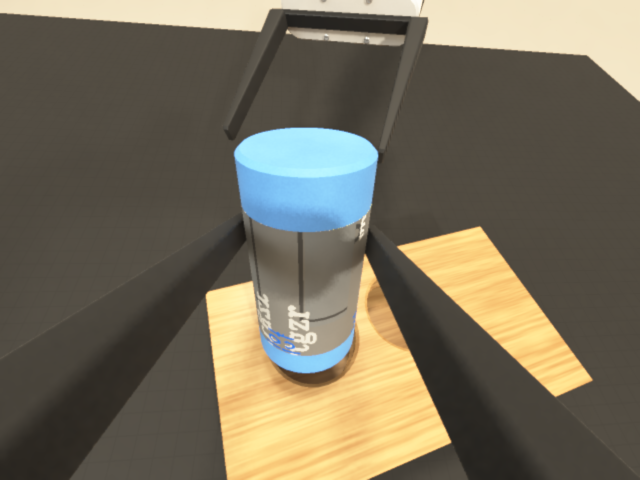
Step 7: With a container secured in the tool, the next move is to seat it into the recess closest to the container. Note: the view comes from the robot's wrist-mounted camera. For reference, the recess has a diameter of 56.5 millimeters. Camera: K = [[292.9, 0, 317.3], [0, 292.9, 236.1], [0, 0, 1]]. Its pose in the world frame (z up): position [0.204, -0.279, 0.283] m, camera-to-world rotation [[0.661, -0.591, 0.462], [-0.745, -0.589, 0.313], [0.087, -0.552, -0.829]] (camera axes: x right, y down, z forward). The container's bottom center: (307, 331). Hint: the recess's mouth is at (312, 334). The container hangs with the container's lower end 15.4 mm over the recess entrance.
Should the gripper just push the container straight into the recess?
No. Swing the container's top 8 degrees to the right and 21 degrees nearer to the camera, pivoting on its bottom. Shift the container 3.9 mm to the right and 3.4 mm further from the camera. Then push it straight in.
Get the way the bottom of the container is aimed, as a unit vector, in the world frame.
[-0.24, -0.30, -0.92]
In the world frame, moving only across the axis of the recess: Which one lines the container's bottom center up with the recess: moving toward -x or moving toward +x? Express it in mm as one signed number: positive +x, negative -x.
4.8
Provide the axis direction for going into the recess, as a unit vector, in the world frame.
[0.00, 0.00, -1.00]
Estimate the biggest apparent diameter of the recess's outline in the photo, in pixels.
90
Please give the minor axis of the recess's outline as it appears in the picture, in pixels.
88
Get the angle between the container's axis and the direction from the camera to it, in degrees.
38
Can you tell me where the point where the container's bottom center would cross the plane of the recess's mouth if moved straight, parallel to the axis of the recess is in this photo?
(305, 338)
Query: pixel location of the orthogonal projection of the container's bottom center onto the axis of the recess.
(314, 327)
